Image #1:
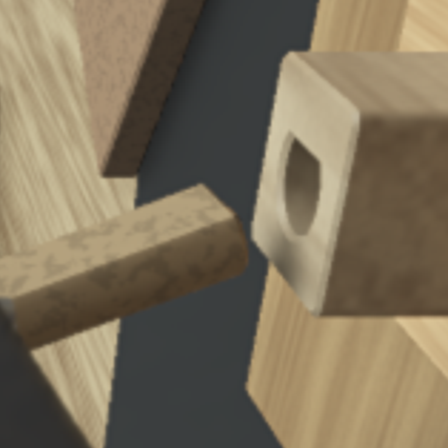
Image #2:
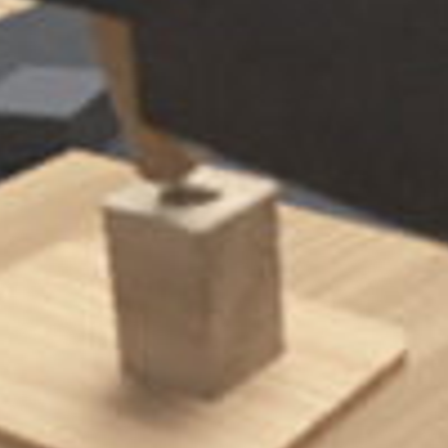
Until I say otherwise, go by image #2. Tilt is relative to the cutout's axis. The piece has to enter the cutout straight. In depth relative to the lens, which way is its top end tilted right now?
Toward the lens

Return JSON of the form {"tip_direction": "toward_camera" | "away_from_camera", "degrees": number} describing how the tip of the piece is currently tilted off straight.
{"tip_direction": "away_from_camera", "degrees": 19}

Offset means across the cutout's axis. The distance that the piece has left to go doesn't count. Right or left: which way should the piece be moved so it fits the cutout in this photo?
right

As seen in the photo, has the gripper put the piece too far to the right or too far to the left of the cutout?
It has put it too far to the left.

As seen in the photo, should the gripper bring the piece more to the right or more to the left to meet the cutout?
It should bring it more to the right.

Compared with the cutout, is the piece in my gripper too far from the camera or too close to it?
It's too close to the camera.

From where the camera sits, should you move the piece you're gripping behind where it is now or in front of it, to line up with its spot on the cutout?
Behind

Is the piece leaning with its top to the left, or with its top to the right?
Top to the left

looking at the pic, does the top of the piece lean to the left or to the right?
left

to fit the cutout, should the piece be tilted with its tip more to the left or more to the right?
left
